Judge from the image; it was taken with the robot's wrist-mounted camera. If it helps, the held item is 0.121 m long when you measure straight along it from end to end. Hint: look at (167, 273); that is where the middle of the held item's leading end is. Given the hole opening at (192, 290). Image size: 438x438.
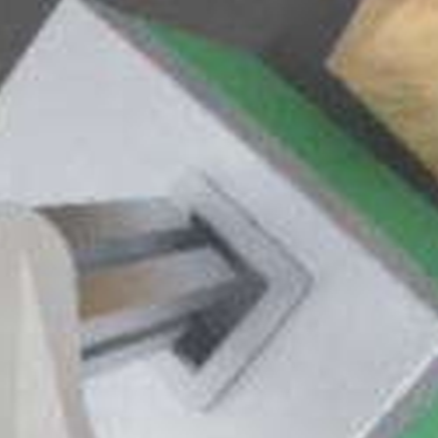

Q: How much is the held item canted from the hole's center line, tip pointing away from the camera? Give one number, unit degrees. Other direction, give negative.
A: 5
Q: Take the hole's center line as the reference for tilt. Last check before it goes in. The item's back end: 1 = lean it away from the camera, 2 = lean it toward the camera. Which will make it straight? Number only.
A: 1
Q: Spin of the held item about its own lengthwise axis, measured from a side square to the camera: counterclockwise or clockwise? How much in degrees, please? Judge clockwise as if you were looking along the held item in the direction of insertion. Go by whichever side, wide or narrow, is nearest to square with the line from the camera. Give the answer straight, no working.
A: Counterclockwise, 30 deg
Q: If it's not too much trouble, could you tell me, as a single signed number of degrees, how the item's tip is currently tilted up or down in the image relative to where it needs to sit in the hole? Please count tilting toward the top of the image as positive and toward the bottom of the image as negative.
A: +9°
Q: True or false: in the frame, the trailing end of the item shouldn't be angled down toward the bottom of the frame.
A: True
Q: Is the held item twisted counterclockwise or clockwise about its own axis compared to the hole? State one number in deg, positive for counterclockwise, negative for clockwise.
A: -7
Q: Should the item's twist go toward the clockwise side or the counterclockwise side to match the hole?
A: counterclockwise
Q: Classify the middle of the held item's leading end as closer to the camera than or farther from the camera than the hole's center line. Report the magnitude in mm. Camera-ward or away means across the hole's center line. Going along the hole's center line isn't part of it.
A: Farther, 4 mm
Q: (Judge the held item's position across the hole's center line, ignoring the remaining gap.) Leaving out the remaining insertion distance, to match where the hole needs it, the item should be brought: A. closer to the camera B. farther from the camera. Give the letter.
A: A
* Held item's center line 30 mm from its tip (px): (81, 293)
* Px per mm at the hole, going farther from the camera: 4.8
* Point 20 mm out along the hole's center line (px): (133, 284)
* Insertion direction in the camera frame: [0.58, 0.13, 0.81]
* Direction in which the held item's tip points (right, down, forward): [0.51, -0.03, 0.86]
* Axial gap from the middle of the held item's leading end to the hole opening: 3 mm
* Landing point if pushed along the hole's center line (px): (175, 274)
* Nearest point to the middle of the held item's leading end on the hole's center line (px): (184, 289)
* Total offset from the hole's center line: 5 mm
